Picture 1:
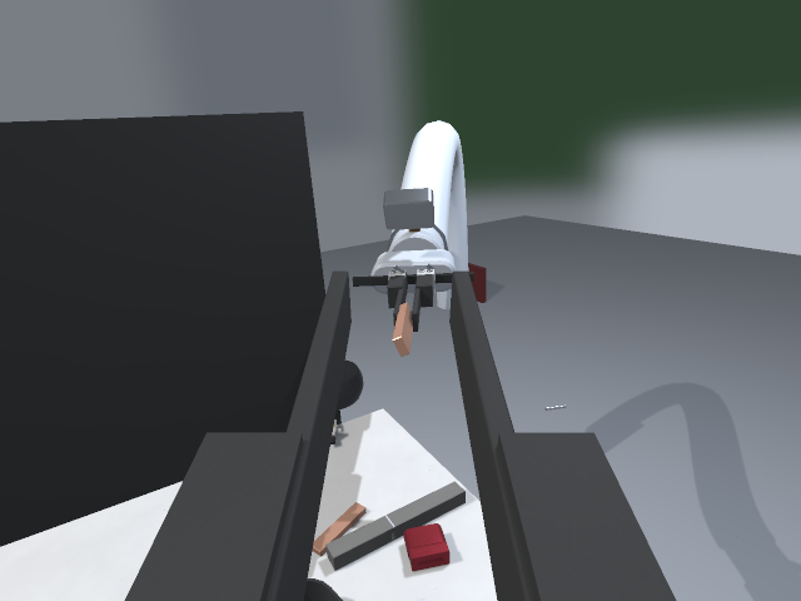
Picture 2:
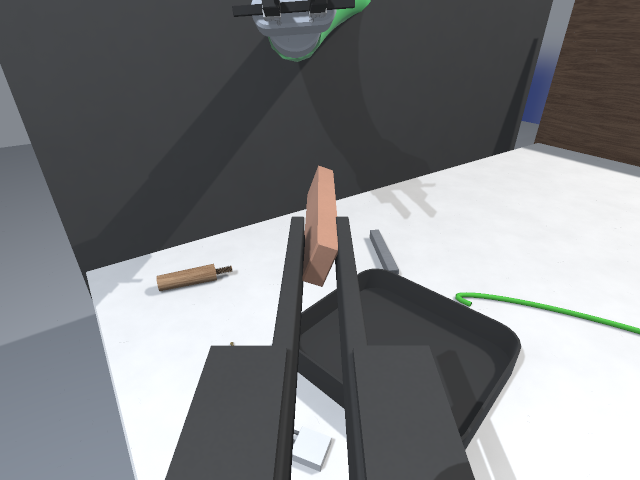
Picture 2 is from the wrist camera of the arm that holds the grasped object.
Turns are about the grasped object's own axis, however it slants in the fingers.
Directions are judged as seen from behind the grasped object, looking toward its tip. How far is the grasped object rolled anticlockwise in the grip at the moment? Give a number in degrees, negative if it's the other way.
-20
